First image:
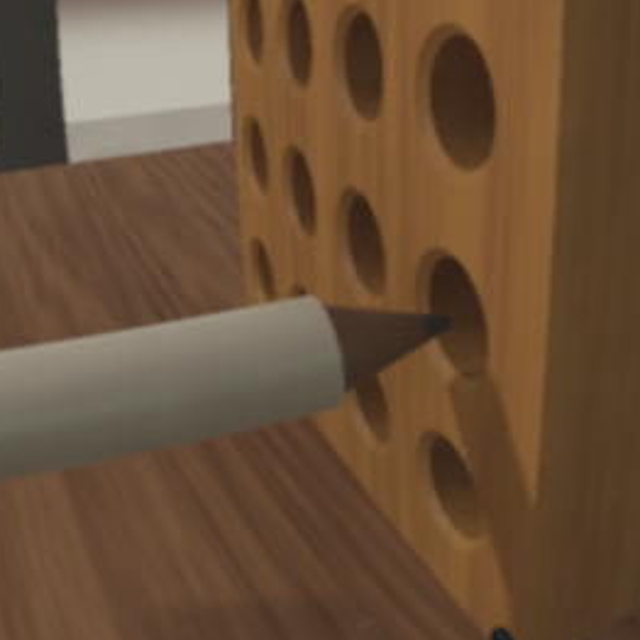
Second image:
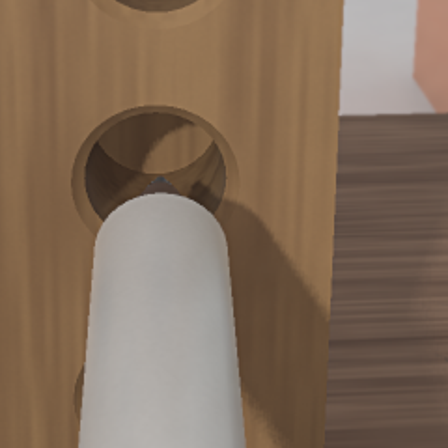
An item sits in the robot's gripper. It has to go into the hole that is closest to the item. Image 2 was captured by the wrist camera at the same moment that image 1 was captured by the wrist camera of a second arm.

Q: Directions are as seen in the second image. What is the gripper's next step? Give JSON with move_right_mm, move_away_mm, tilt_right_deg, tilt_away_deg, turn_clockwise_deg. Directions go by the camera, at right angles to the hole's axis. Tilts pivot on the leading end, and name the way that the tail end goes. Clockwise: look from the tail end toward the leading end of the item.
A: {"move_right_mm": -0.8, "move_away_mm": 0.4, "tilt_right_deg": 0, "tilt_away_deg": 0, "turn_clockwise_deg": 0}
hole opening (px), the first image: (448, 320)
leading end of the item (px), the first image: (450, 320)
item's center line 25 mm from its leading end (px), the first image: (315, 353)
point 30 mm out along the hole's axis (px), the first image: (286, 359)
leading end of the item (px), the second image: (160, 181)
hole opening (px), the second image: (155, 183)
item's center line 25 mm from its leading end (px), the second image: (160, 257)
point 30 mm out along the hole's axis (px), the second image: (156, 275)
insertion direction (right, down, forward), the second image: [0.00, -0.31, 0.95]
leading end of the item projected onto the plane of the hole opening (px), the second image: (160, 181)
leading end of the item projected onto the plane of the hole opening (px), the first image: (451, 320)
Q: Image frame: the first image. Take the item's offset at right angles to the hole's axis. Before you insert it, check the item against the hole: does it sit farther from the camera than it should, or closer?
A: Closer
